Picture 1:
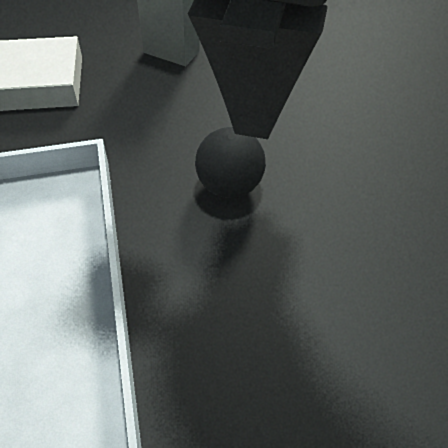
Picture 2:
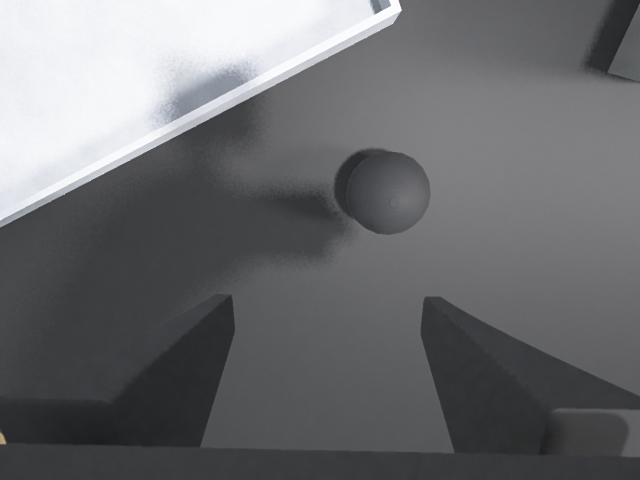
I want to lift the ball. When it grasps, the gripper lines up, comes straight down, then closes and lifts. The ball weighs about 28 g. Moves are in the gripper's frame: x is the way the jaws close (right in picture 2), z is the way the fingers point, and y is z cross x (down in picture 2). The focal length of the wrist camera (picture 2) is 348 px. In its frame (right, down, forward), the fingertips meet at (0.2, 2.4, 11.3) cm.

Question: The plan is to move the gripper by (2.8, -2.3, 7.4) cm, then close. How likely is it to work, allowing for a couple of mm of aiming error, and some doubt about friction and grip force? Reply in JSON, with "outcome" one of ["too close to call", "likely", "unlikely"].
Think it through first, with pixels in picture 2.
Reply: Open fingertips: (322, 198) and (444, 198)
Their height above the table: 3.8 cm
Way in: clear.
The fingers overlap it by 0.7 cm from their tips.
They meet a corner or a slope.
That's too steep for friction to hold.
Answer: {"outcome": "unlikely"}

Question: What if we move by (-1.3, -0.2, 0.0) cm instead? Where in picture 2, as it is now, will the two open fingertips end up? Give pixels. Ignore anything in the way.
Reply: (192, 307) and (380, 310)

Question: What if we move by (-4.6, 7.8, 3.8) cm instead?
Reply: (174, 408) and (295, 410)

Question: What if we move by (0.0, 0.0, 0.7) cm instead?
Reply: (239, 302) and (416, 304)

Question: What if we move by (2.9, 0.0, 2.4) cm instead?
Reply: (324, 281) and (482, 282)

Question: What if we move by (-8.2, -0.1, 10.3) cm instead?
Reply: (143, 221) and (242, 222)

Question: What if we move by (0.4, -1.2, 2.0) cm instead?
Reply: (256, 257) and (423, 258)

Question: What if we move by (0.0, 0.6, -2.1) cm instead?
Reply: (215, 374) and (439, 378)

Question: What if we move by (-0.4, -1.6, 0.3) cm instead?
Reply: (219, 265) and (411, 267)
